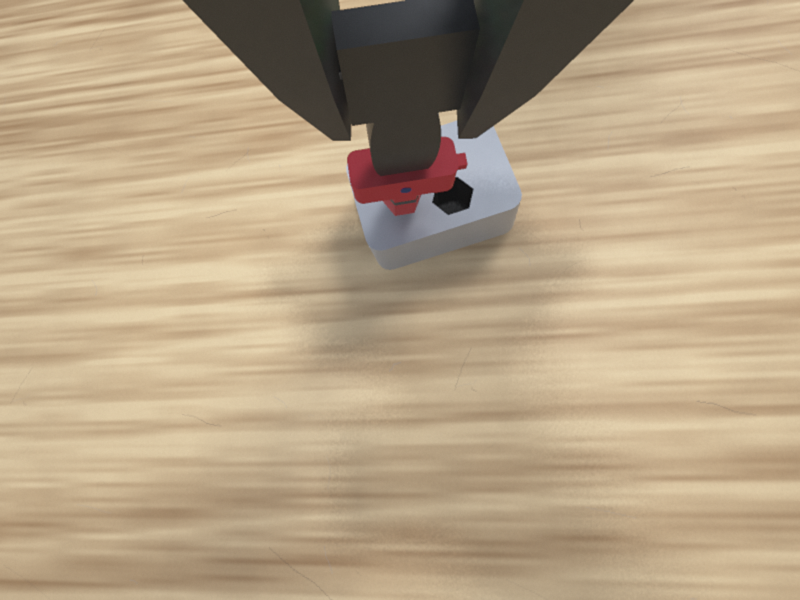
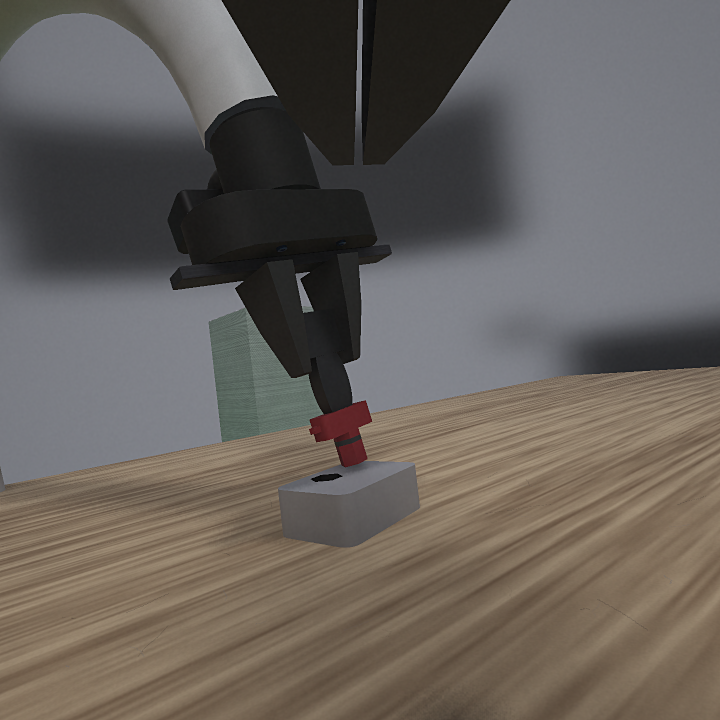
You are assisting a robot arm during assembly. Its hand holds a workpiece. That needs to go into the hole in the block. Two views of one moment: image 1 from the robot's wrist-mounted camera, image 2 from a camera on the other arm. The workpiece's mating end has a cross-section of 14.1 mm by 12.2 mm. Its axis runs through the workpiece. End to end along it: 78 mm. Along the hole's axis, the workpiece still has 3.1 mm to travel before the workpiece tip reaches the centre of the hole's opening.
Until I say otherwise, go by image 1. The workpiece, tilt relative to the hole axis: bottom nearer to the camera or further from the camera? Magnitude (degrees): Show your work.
If it were straight, the workpiece would be seen about 30° from end-on
It's seen about 23° from end-on
Its tail end leans 30 - 23 = 7° nearer to the camera, so its bottom points further from the camera
Final answer: further, 7 degrees
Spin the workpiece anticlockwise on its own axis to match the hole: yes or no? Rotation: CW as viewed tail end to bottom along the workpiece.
yes
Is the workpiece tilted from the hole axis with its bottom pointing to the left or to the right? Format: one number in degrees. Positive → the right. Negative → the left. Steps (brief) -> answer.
Bottom at [402, 199]
50 mm back along its center line: [403, 116]
If it were straight, that would be at [374, 97]
The difference has a component of 26.2 px to the right
At about 4.13 px/mm, that's 26.2 / 4.13 = 6.3 mm
Its tail end leans asin(6.3 / 50) = 7° that way, so its bottom points to the left
Final answer: -7
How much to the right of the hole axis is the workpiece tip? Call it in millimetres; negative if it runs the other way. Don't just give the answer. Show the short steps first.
Bottom at [402, 199], hole at [452, 195]
Gap along the axis ≈ 3.1 mm
Pushed straight in, it lands at [403, 203]
Its miss has a component of 50.3 px to the left
Scale that way ≈ 2.73 px/mm
Offset = 50.3 / 2.73 = 18.4 mm
Final answer: -18.4
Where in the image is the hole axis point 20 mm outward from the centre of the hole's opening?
[451, 163]
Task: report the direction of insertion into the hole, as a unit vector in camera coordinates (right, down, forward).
[0.14, 0.26, 0.96]
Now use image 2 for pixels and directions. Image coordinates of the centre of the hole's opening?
[326, 477]
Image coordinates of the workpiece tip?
[354, 462]
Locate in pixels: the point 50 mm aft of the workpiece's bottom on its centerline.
[325, 366]
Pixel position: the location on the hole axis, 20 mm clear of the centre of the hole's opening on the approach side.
[321, 435]
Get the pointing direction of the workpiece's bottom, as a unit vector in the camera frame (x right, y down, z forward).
[0.29, 0.96, -0.02]
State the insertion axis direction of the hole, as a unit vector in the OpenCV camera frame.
[0.12, 0.99, -0.02]
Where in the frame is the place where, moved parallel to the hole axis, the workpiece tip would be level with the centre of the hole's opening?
[355, 468]
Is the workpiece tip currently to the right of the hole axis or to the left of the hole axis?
right
